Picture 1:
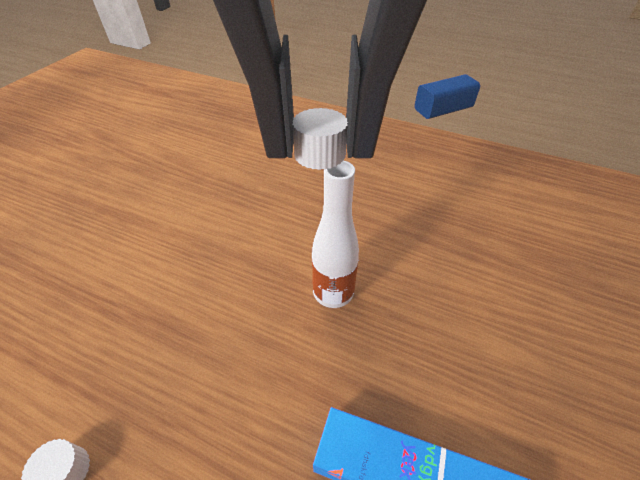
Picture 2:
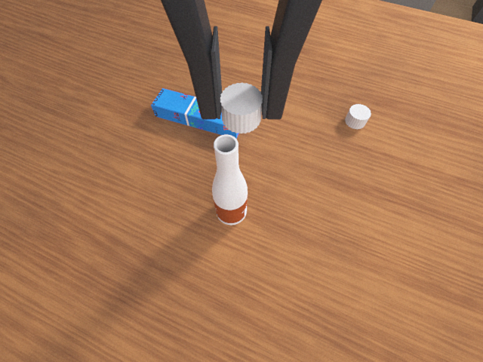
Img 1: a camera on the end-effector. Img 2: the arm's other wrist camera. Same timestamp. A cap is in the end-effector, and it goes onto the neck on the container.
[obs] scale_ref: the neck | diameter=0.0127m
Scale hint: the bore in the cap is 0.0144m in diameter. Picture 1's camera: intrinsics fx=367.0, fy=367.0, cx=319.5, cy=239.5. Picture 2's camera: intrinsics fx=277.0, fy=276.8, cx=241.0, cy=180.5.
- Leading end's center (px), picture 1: [320, 154]
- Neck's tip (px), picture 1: [339, 169]
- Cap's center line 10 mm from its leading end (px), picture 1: [320, 130]
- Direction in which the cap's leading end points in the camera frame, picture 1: [0.00, 0.68, 0.73]
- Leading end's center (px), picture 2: [241, 117]
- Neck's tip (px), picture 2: [225, 144]
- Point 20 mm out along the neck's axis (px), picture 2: [223, 118]
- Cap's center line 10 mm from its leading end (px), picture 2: [241, 103]
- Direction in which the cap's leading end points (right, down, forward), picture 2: [0.00, 0.44, 0.90]
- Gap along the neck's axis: 12.5 mm
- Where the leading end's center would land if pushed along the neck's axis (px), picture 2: [241, 133]
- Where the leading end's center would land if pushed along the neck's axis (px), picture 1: [320, 180]
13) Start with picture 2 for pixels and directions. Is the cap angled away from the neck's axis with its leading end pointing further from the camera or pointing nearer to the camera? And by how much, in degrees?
Further, 2 degrees
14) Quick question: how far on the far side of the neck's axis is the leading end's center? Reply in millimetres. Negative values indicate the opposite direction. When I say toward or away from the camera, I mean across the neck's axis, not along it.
6.5
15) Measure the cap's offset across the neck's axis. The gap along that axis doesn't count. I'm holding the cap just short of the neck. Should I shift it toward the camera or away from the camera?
I should shift it toward the camera.
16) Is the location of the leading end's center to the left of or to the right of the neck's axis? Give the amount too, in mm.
Right, 8.4 mm
